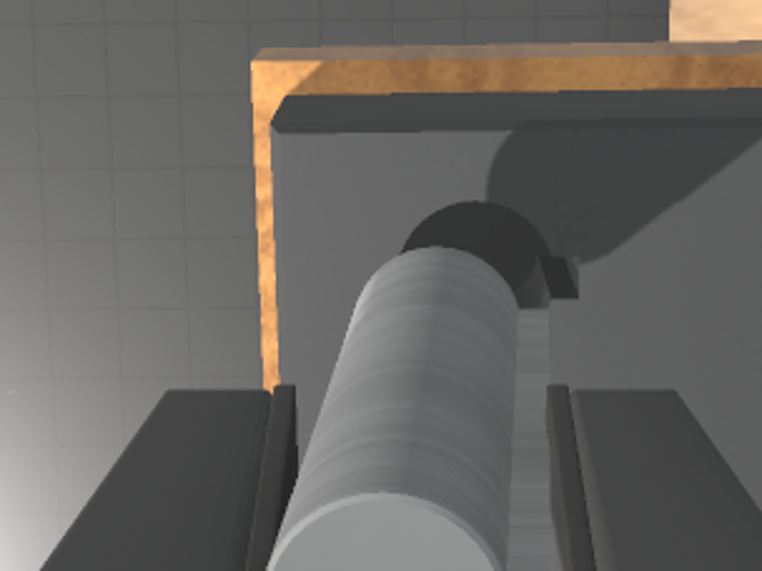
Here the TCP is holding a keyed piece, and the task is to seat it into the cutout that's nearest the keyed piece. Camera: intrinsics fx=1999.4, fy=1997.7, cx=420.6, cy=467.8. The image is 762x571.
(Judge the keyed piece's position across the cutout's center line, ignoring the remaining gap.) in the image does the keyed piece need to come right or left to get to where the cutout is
right

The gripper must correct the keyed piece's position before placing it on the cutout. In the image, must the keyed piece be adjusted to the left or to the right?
To the right
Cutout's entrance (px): (475, 279)
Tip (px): (437, 327)
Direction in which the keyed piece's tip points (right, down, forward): [0.06, -0.34, 0.94]

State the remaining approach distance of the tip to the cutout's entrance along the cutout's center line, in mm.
Hard to tell when looking along the axis: probably 8 to 25 mm. A side view would help.

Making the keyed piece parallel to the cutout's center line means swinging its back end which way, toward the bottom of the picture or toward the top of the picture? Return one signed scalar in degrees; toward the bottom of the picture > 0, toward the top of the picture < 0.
-2
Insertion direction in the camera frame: [0.00, -0.30, 0.95]
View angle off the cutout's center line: 12°
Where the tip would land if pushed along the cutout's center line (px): (436, 292)

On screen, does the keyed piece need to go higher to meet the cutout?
Yes

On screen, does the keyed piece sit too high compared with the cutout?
No

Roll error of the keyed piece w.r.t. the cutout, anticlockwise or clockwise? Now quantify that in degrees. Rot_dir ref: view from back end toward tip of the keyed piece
Clockwise, 1°

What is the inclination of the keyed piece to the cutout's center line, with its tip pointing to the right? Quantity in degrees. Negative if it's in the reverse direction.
3

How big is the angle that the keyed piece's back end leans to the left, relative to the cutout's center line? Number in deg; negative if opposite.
3
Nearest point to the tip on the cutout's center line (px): (479, 314)
